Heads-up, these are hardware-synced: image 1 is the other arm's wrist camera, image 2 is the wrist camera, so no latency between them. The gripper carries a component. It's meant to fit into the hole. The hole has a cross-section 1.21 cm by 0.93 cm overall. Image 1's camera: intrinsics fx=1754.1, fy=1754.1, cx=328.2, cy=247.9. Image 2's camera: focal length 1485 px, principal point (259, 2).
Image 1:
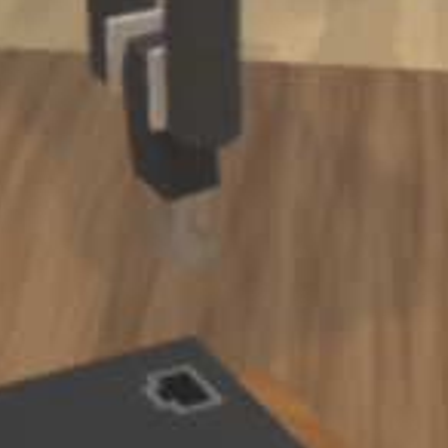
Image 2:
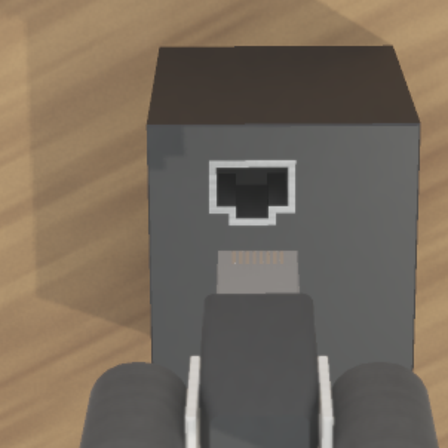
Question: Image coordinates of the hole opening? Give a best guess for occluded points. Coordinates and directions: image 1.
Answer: (184, 389)

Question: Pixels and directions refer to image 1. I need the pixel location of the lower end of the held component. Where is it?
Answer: (183, 251)

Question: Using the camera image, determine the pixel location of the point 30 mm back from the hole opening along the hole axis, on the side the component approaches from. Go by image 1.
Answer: (185, 251)

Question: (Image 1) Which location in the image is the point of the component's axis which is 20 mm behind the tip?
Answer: (173, 154)

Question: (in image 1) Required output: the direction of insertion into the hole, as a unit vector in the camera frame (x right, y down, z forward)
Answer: [-0.05, 0.88, 0.47]

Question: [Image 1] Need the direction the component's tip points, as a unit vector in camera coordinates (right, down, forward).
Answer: [0.04, 0.86, 0.51]

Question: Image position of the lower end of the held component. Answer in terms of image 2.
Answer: (257, 269)

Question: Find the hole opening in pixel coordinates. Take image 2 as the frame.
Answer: (252, 186)

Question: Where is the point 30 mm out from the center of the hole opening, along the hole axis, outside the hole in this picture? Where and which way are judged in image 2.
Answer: (254, 264)

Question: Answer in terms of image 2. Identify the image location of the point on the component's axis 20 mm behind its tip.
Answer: (258, 347)

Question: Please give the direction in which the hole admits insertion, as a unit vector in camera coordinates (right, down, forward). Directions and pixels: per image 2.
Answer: [-0.02, -0.26, 0.96]

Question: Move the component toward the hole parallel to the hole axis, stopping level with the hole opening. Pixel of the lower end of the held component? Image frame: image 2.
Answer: (254, 190)

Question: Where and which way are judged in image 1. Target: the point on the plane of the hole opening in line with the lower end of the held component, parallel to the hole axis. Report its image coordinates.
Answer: (182, 391)

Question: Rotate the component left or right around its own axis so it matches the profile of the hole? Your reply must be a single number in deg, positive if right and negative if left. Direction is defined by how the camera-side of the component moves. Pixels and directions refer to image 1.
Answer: 0

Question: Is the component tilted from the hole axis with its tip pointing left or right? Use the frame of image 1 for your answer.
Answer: right

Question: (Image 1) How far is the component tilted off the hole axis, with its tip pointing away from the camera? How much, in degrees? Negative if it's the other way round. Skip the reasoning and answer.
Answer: 2

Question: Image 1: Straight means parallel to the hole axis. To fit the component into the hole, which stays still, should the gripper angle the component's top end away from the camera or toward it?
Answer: Angle the top end 2 degrees away from the camera.

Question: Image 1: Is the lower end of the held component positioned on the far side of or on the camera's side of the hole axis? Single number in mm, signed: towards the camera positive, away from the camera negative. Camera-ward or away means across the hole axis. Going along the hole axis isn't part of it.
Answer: 0.7

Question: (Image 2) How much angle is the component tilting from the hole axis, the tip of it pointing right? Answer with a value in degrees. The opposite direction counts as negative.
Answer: 1
